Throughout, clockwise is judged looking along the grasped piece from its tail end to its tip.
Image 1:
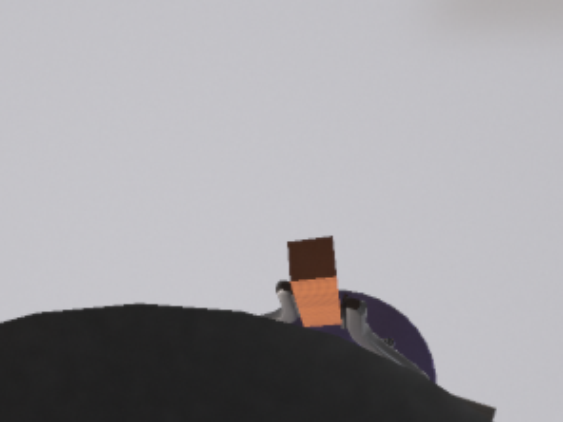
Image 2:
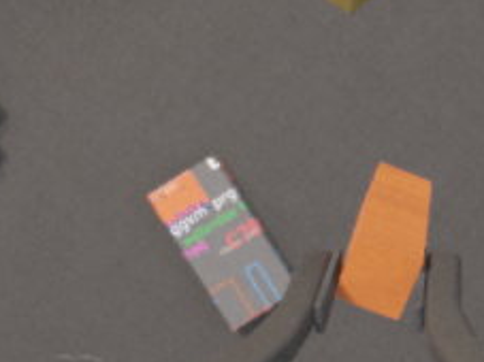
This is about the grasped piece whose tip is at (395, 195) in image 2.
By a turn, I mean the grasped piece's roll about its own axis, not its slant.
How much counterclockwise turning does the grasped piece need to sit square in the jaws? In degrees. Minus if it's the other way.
+23
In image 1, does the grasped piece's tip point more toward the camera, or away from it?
toward
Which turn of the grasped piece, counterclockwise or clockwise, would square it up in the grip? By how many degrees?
counterclockwise, 23 degrees
